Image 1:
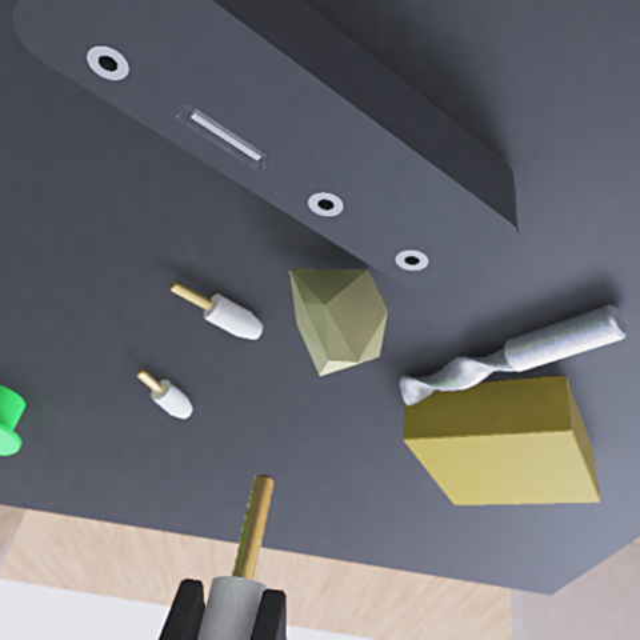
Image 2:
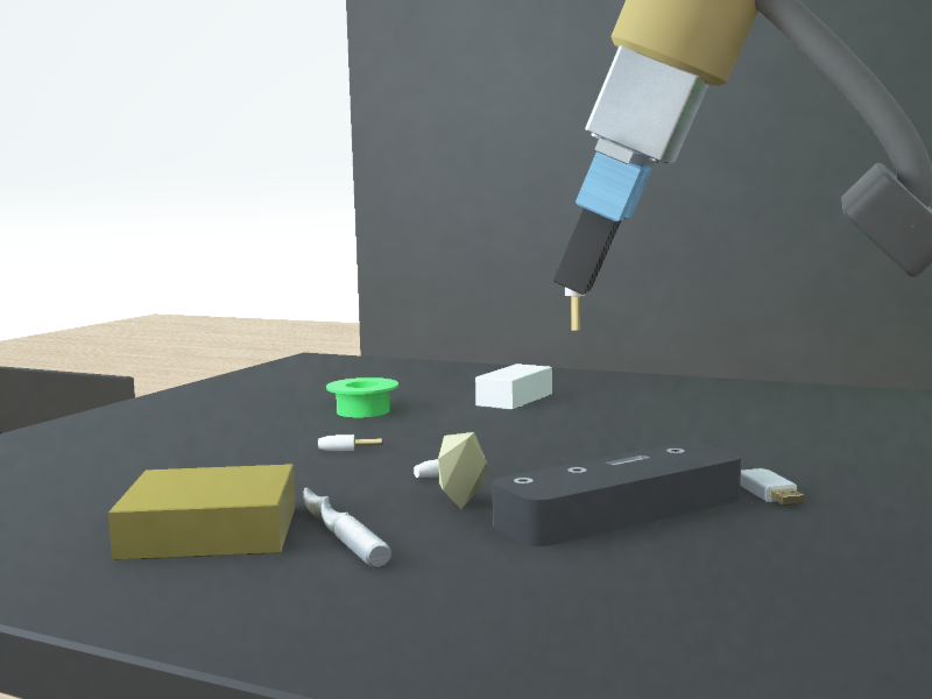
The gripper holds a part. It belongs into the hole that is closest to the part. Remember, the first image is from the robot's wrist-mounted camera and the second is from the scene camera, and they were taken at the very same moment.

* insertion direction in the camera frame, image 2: [0.03, 0.99, 0.16]
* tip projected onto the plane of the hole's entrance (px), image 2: (576, 469)
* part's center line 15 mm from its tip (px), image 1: (245, 565)
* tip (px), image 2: (575, 331)
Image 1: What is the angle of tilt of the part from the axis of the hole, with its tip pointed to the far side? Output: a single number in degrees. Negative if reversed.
0
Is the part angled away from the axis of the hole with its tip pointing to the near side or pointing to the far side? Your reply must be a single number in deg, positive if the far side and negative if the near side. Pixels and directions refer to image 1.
0
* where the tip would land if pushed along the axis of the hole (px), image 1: (323, 205)
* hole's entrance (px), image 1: (325, 204)
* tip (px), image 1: (264, 477)
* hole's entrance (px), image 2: (577, 469)
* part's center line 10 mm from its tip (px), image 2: (575, 311)
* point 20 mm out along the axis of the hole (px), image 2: (576, 431)
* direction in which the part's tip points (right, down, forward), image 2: [0.02, 0.99, 0.16]
